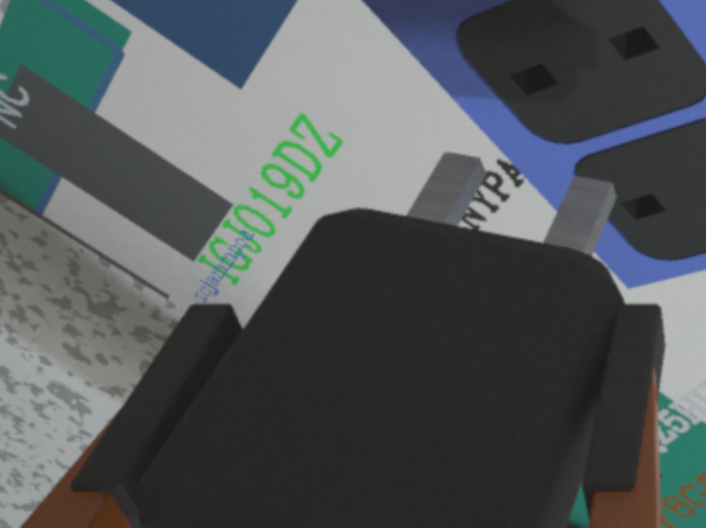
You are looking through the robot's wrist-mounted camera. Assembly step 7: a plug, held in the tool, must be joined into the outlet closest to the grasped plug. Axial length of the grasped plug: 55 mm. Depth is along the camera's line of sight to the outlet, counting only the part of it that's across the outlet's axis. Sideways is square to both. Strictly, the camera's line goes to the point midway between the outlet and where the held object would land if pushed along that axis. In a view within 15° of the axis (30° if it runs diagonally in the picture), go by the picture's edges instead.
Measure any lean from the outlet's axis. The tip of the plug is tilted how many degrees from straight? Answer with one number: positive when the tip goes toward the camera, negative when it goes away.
+9°
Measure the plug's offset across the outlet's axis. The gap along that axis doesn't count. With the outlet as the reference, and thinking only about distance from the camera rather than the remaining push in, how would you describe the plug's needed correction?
Closer to the camera
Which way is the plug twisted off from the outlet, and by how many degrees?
Clockwise, 28°
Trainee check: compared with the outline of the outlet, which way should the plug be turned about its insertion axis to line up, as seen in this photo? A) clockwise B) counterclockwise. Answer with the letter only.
B
